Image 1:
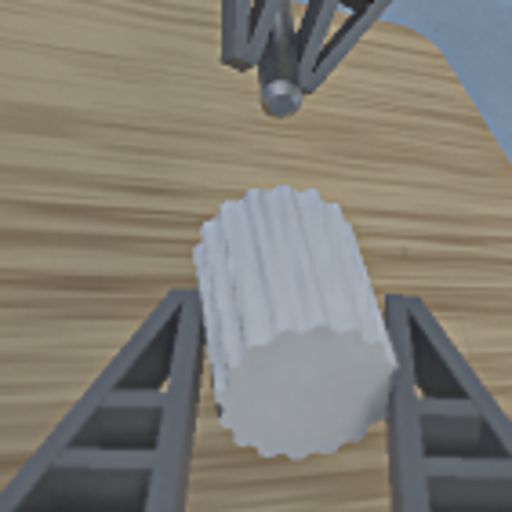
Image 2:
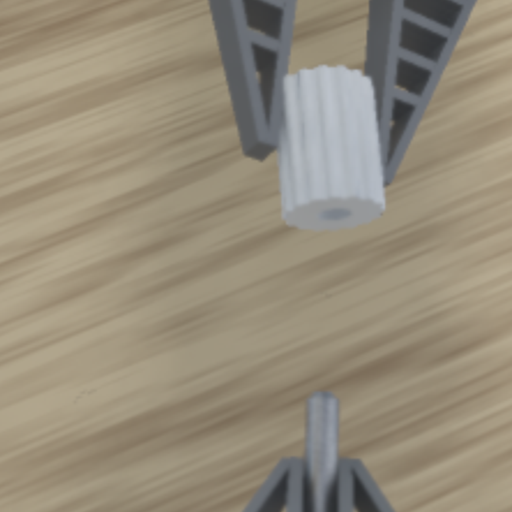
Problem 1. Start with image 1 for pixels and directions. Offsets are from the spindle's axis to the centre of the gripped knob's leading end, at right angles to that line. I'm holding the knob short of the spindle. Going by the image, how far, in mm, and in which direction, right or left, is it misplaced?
1.8 mm, left
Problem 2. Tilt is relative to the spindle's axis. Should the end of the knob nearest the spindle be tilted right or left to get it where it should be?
right
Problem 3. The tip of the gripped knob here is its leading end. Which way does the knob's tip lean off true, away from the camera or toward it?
Toward
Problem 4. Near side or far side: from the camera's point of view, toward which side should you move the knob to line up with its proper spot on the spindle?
Near side
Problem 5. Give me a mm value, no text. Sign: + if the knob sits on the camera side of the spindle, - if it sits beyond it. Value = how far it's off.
-0.8
